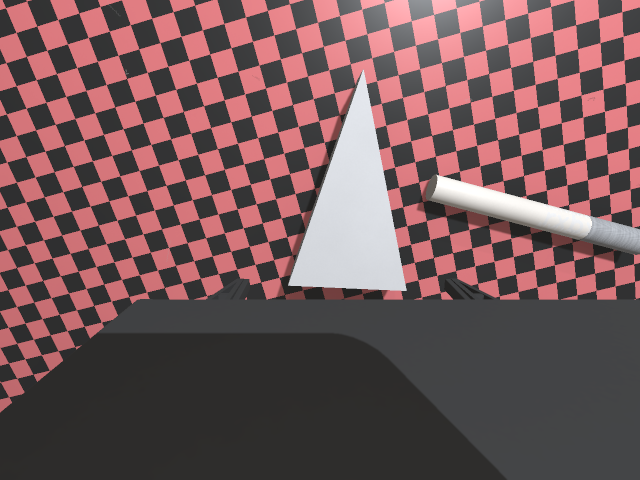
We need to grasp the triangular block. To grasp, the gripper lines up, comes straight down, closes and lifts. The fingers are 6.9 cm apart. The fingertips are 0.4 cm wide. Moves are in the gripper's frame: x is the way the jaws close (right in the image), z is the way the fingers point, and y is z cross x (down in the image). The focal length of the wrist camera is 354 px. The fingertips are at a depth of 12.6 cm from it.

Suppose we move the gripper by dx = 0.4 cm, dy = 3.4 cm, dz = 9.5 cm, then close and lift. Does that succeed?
No

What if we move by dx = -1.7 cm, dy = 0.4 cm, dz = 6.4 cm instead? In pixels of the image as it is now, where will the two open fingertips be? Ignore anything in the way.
(241, 247) and (371, 247)

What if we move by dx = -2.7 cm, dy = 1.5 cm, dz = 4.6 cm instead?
(214, 278) and (354, 278)
